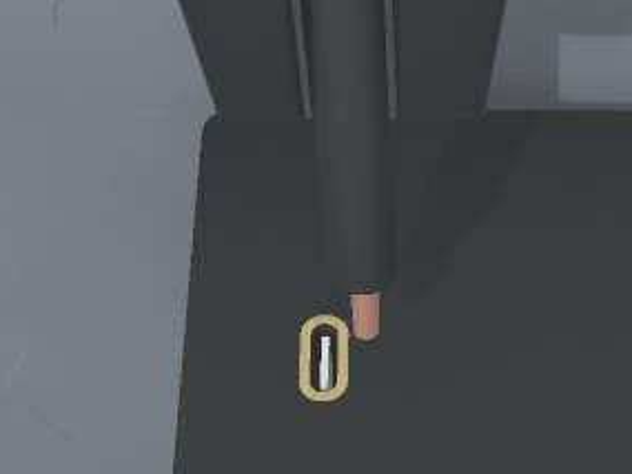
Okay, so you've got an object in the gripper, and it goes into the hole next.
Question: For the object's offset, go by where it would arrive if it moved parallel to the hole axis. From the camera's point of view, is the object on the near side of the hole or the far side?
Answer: The far side.
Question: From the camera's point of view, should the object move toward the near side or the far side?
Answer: Toward the near side.
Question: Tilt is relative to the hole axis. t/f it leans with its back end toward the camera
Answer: false
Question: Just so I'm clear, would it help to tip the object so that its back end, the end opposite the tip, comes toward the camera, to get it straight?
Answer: Yes
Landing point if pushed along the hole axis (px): [369, 347]
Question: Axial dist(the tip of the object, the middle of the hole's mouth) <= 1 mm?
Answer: No
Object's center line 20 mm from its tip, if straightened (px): [356, 168]
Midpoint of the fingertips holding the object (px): [351, 79]
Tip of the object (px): [367, 311]
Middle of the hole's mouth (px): [324, 357]
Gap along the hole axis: 0.6 cm
